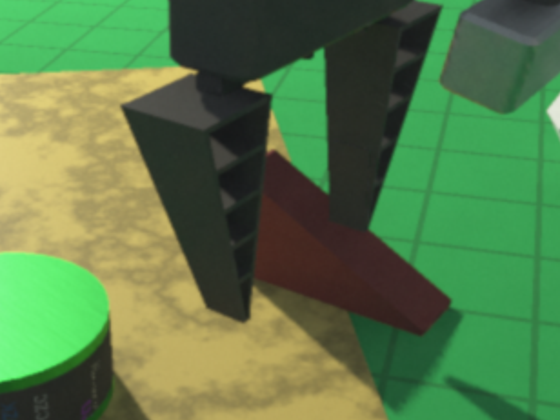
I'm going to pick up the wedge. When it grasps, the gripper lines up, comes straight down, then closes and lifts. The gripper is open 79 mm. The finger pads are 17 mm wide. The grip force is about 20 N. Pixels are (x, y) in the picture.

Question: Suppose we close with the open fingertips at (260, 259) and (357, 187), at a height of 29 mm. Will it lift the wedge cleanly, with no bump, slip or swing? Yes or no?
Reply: Yes
